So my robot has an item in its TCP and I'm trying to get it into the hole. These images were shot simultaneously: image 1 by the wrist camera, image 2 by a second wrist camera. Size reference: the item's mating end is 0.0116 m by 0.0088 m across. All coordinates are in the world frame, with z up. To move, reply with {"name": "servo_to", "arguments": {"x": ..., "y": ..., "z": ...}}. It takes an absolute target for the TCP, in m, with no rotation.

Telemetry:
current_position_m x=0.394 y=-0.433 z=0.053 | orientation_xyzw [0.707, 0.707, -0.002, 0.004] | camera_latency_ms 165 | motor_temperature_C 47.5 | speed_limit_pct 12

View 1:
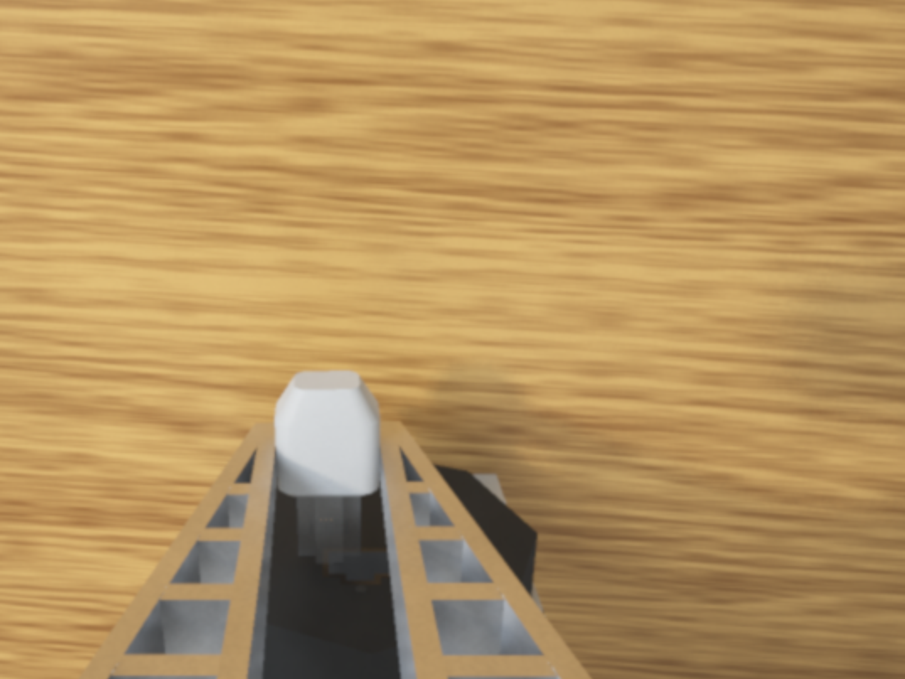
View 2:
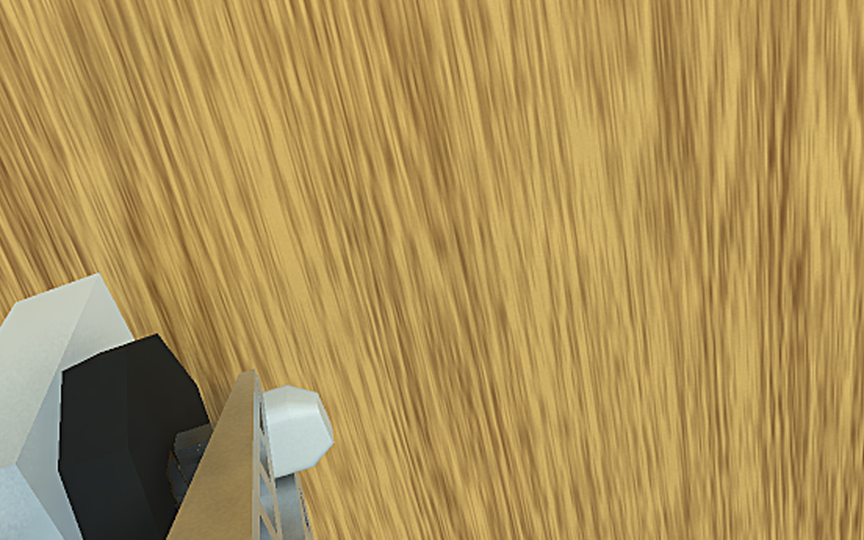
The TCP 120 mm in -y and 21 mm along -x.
{"name": "servo_to", "arguments": {"x": 0.373, "y": -0.553, "z": 0.053}}

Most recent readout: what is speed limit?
12%
